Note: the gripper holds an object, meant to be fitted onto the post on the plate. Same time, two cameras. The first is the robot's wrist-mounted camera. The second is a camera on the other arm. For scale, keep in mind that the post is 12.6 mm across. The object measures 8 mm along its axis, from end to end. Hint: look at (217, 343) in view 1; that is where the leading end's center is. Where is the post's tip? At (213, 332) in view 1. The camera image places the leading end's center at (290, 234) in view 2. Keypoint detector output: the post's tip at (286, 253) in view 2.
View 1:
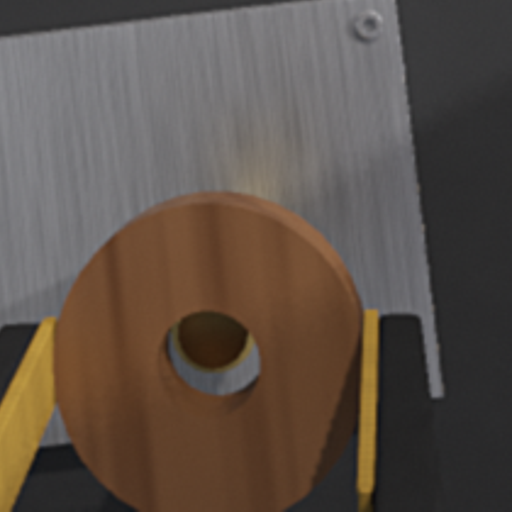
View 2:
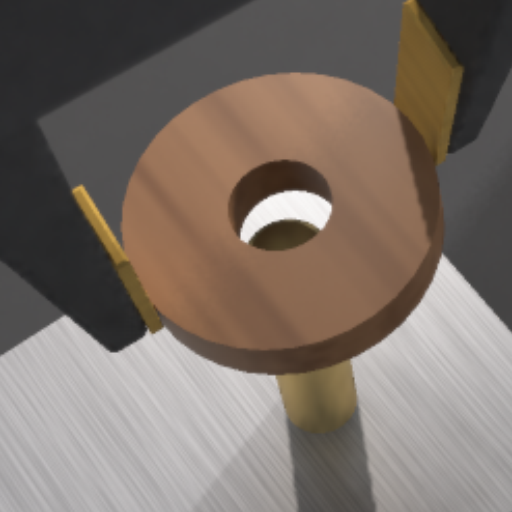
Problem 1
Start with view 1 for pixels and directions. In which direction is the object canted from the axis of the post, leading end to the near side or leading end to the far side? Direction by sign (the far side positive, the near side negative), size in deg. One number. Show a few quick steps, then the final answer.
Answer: Leading end at (217, 343)
10 mm back along its center line: (205, 369)
If it were straight, that would be at (210, 371)
The difference has a component of 1.2 px to the near side
At about 7.6 px/mm, that's 1.2 / 7.6 = 0.2 mm
Its back end leans asin(0.2 / 10) = 1° that way, so its leading end points to the far side
Final answer: 1
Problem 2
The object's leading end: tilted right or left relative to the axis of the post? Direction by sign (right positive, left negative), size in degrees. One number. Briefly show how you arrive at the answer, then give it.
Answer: Leading end at (217, 343)
10 mm back along its center line: (205, 369)
If it were straight, that would be at (210, 371)
The difference has a component of 4.8 px left
At about 7.46 px/mm, that's 4.8 / 7.46 = 0.6 mm
Its back end leans asin(0.6 / 10) = 3° that way, so its leading end points right
Final answer: 3
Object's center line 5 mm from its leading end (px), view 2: (284, 216)
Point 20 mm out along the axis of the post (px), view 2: (269, 178)
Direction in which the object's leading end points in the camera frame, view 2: [0.07, 0.45, 0.89]
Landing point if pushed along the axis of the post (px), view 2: (294, 249)
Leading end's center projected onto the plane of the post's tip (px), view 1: (220, 332)
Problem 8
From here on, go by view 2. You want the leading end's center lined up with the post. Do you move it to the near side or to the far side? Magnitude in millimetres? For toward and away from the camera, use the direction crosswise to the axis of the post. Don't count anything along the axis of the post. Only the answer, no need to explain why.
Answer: 0.4 mm to the near side
